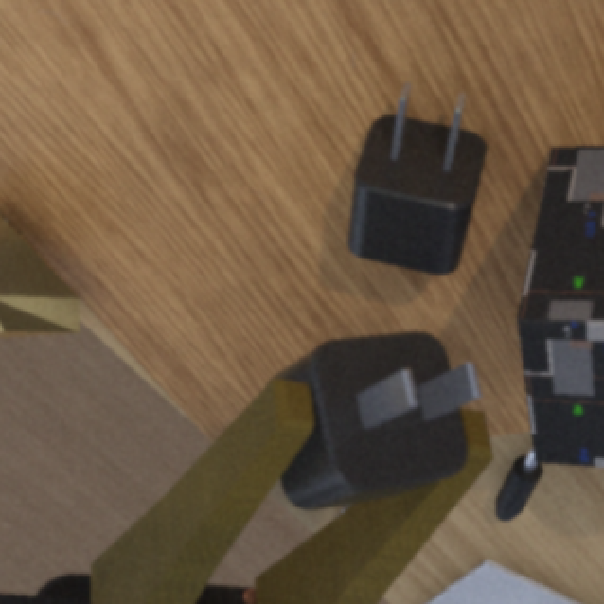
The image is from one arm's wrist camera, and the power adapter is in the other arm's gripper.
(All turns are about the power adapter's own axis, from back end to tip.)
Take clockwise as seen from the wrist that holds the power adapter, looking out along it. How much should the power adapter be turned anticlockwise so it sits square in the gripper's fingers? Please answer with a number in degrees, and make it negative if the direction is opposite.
+15

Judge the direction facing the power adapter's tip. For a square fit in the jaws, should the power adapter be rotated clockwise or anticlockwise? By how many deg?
clockwise, 15°
